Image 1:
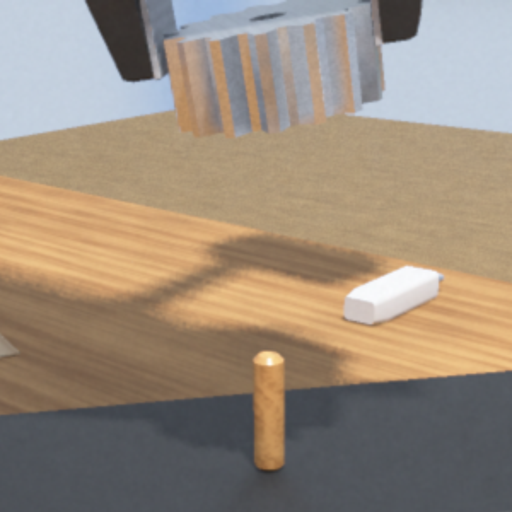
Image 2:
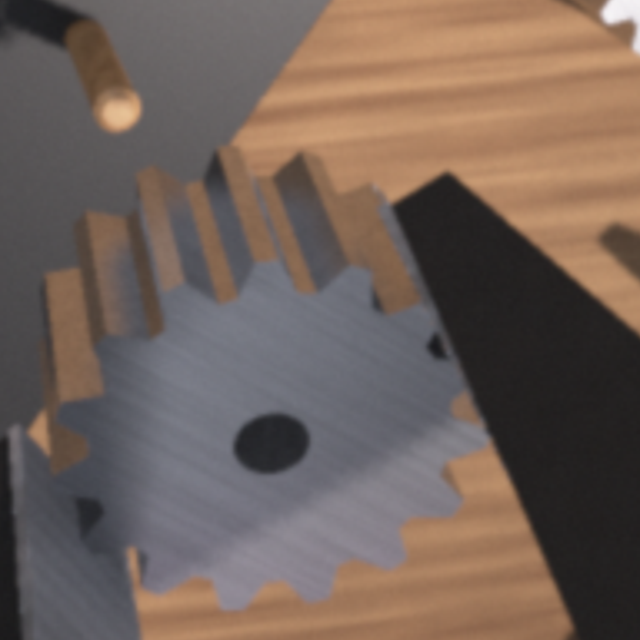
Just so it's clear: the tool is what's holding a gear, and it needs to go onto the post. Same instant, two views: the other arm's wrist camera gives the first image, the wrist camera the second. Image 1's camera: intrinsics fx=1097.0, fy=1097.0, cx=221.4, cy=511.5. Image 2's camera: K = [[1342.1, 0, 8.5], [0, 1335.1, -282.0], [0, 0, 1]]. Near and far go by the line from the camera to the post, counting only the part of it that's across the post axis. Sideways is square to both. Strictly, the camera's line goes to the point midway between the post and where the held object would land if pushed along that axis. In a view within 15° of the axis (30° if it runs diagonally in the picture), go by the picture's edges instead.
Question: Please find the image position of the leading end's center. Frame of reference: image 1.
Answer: (280, 108)
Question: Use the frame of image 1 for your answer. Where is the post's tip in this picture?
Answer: (268, 354)
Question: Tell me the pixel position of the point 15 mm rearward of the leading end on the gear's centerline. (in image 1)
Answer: (267, 18)
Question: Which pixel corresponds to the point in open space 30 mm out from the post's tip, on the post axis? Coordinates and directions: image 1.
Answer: (266, 201)
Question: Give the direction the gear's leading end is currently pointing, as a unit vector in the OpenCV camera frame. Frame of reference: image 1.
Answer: [0.17, 0.84, 0.51]
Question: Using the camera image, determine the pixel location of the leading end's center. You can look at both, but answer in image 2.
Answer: (232, 312)
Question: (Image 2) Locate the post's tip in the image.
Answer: (118, 113)
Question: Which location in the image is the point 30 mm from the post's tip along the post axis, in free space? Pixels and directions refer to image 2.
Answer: (174, 240)
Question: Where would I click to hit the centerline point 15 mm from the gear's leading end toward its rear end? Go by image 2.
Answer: (270, 441)
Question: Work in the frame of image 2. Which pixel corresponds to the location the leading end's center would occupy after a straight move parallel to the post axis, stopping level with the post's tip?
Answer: (131, 97)
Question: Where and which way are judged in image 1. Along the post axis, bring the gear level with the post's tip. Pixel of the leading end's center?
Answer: (281, 354)
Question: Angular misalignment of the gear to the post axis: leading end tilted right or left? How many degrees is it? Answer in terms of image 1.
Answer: right, 8 degrees
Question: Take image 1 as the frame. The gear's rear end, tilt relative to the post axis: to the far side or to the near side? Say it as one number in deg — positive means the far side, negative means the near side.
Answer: -3
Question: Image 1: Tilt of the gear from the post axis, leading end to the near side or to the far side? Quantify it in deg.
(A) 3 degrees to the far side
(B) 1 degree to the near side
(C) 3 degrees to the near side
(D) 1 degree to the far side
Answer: A
